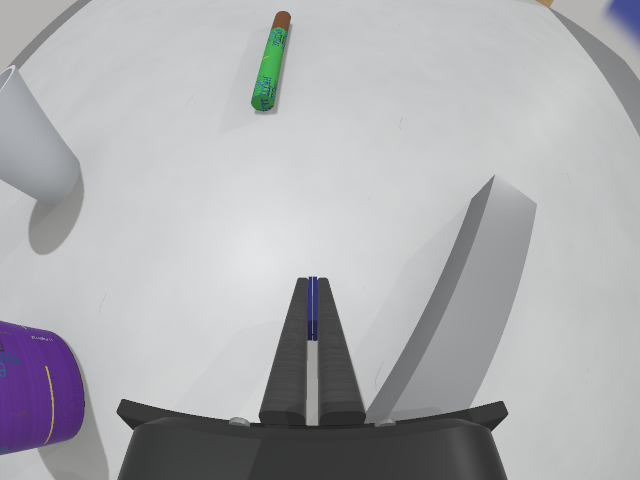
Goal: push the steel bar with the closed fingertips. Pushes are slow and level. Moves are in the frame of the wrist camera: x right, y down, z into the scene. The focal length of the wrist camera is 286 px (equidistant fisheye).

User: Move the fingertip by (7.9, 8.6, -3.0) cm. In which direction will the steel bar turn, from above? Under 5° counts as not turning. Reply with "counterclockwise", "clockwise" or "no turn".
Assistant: counterclockwise
